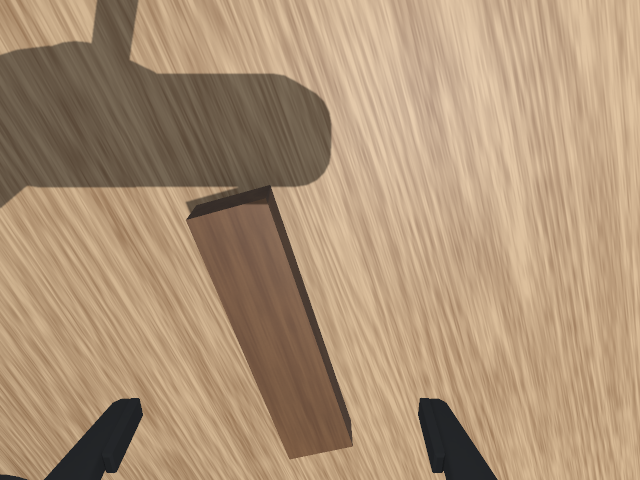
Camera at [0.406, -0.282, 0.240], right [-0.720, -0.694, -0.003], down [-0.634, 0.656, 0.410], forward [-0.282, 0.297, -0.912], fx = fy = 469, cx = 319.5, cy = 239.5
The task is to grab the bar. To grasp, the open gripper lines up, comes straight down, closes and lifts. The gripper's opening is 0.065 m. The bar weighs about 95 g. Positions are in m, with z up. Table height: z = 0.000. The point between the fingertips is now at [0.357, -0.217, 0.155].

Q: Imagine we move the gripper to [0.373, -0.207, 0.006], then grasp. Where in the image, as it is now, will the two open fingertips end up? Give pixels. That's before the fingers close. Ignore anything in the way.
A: [205, 190] and [330, 190]

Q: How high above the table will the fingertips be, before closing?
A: 0.006 m

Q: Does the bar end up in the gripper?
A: No.

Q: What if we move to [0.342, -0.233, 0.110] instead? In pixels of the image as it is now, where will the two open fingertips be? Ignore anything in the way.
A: [258, 300] and [461, 300]

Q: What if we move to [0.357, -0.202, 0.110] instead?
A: [162, 332] and [358, 332]

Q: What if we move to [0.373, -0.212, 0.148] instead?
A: [86, 359] and [354, 359]
